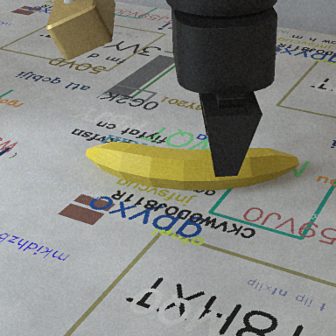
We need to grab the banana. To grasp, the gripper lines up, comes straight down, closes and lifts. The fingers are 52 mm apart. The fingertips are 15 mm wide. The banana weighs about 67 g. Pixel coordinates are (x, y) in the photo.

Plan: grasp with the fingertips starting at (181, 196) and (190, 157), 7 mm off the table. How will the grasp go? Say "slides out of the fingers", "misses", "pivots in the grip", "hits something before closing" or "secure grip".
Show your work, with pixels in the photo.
Way in: clear.
The fingers overlap it by 18 mm from their tips.
Width at the pads: 29 mm
Once gripped, the pads press on it head-on.
Weight: about 67 g
Center of mass: (186, 165), 8 mm horizontally from the middle of where it's gripped
The pads can hold that.
Answer: secure grip
